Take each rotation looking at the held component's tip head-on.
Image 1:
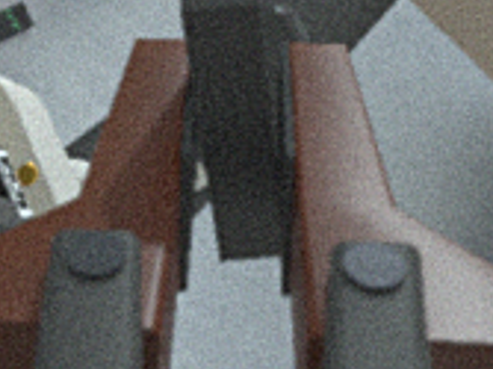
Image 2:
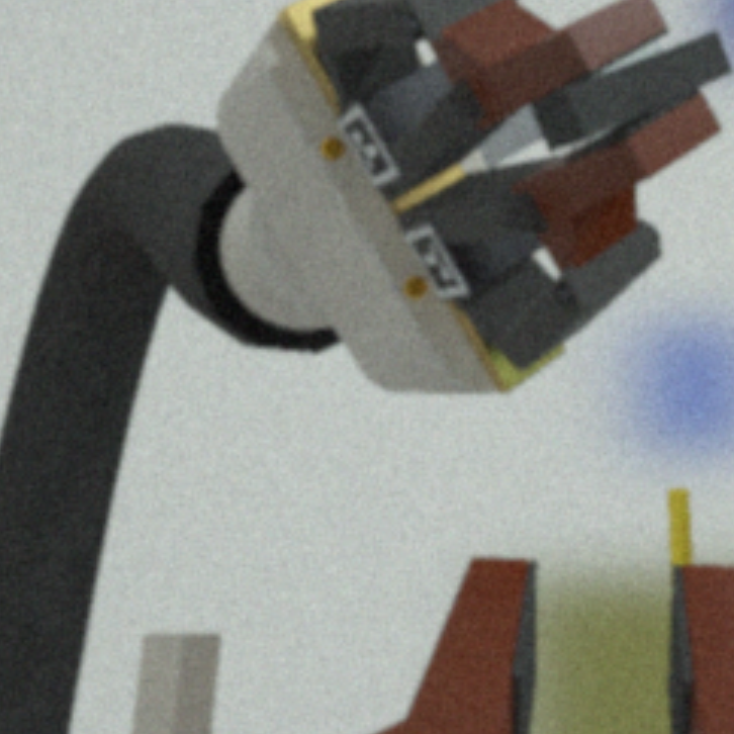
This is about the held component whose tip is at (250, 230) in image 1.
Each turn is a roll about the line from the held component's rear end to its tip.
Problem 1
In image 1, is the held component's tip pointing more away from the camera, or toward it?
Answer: away
